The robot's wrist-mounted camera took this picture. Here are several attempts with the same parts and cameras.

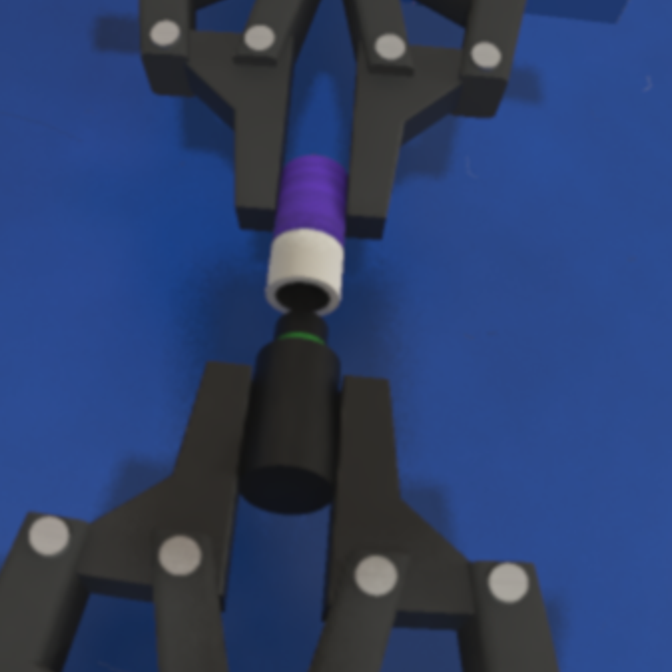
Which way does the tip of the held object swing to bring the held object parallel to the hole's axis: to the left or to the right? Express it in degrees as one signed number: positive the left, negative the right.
0
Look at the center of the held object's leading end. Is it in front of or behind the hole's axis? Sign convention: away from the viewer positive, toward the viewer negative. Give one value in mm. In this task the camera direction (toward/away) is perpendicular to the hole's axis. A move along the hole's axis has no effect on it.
+3.0
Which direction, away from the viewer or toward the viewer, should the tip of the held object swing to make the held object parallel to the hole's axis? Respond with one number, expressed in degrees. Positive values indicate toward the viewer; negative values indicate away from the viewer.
+11
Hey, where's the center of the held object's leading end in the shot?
[301, 327]

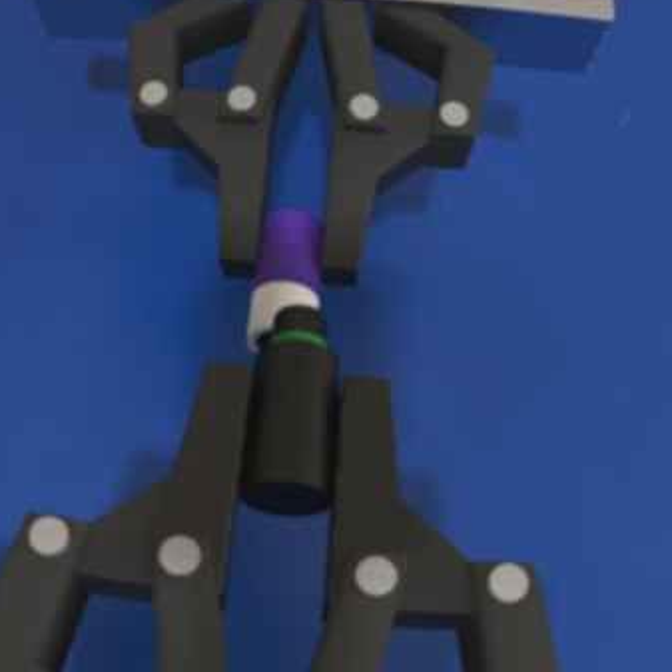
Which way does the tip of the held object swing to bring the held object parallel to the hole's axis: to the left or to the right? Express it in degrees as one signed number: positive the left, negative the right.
-1
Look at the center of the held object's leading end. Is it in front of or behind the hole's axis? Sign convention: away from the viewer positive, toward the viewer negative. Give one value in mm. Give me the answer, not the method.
-11.9
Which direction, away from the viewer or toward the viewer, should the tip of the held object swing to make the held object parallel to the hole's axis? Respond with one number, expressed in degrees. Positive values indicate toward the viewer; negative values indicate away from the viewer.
+2
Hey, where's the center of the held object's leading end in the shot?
[300, 319]

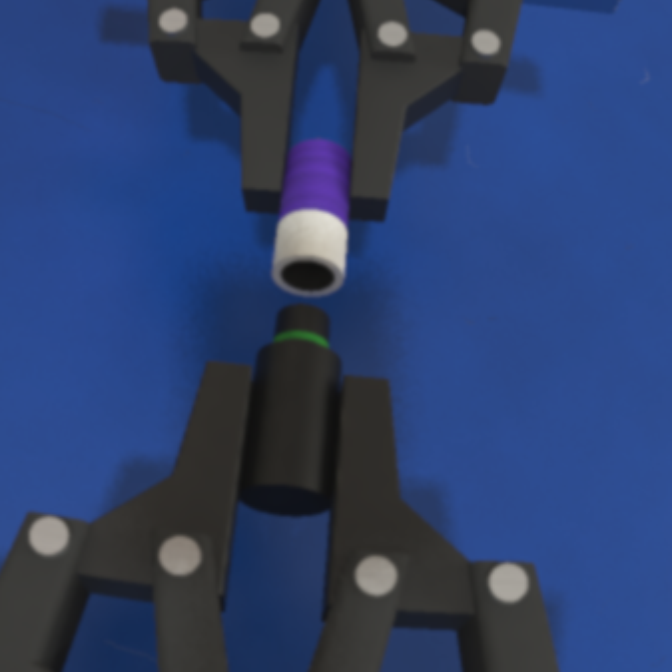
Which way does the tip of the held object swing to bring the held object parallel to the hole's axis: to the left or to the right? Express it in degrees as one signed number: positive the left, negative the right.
0
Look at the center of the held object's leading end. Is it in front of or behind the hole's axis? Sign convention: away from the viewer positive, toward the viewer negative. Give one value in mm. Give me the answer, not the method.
0.0
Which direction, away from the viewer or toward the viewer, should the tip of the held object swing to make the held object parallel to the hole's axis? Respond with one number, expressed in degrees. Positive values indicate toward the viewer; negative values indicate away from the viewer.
0
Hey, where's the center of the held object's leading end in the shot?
[303, 317]

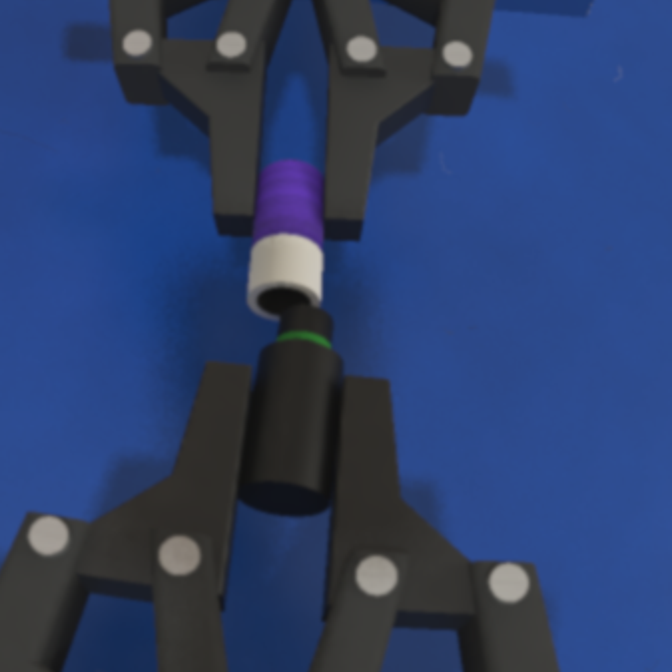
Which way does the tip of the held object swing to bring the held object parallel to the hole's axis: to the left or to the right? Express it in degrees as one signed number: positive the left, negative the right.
+4
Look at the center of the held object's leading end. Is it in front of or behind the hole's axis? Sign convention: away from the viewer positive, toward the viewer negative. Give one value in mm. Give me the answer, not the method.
0.0
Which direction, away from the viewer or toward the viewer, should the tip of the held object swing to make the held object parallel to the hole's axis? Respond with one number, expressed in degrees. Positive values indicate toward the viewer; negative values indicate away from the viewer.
+2
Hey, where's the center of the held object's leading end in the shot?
[307, 319]

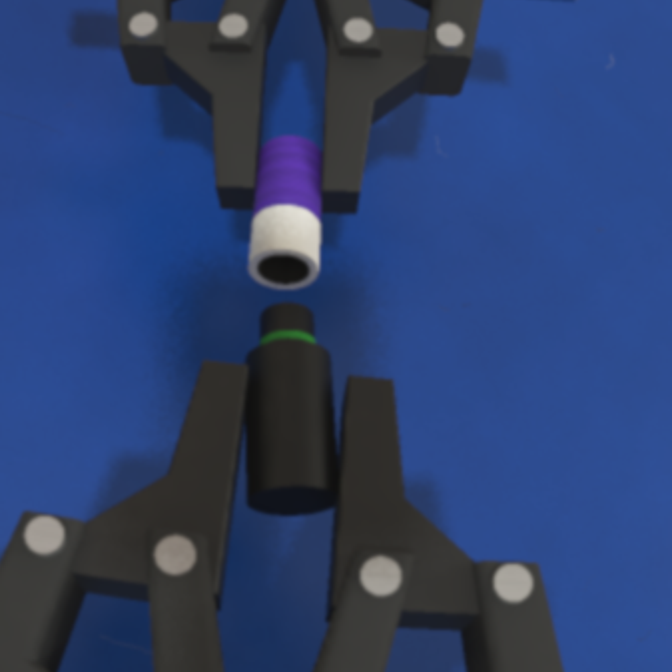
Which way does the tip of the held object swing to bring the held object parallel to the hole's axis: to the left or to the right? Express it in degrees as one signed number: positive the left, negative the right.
-5
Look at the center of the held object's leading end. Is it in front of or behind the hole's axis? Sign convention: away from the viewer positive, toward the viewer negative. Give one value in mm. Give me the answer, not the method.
-2.3
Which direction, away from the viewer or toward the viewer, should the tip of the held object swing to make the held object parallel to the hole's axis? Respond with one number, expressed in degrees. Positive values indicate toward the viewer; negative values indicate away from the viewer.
0
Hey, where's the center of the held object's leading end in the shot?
[286, 316]

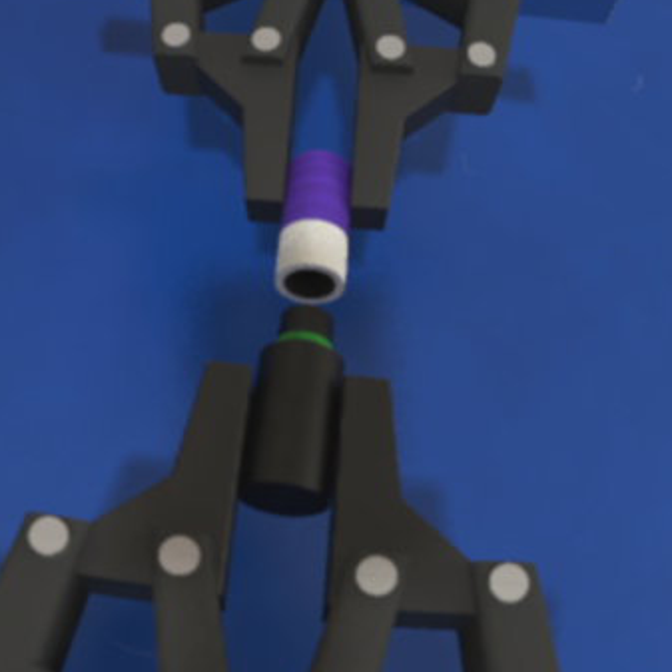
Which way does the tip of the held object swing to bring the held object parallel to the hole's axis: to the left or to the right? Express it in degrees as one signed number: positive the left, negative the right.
+2
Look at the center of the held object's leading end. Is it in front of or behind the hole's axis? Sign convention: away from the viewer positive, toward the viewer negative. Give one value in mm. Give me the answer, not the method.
-3.2
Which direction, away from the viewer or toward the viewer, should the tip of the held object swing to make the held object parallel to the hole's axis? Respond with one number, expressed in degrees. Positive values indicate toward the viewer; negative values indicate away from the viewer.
+1
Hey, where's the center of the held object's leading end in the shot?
[307, 319]

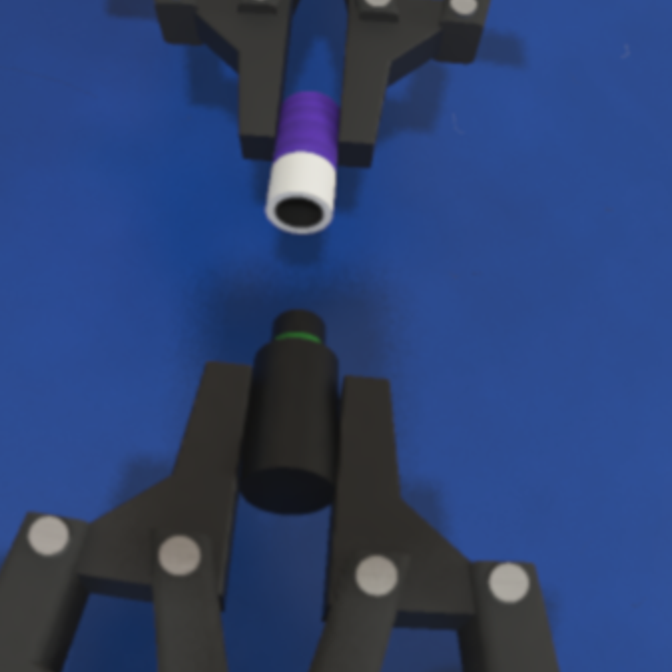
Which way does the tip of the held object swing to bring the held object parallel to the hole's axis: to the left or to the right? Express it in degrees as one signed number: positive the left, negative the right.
-1
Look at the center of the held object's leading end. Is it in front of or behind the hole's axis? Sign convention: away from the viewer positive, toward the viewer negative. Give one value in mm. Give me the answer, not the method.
-1.3
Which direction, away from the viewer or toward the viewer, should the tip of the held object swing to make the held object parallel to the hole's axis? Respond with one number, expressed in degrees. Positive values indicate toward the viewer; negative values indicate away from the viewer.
+10
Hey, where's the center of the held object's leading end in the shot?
[299, 326]

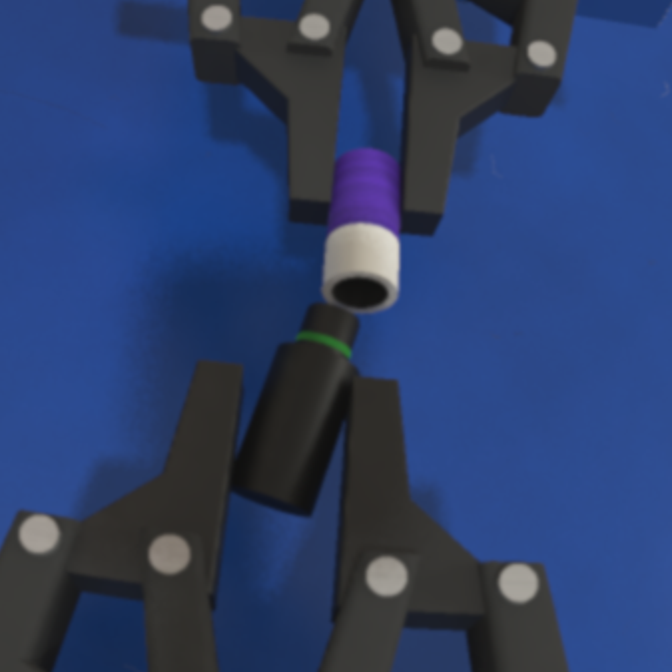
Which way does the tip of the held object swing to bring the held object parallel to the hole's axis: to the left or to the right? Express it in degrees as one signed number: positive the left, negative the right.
+14
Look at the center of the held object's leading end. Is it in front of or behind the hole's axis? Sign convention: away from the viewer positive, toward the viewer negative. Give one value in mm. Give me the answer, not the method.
+1.6
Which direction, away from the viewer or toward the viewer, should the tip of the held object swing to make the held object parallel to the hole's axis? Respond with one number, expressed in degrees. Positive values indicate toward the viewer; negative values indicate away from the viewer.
-11
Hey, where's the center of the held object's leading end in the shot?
[334, 314]
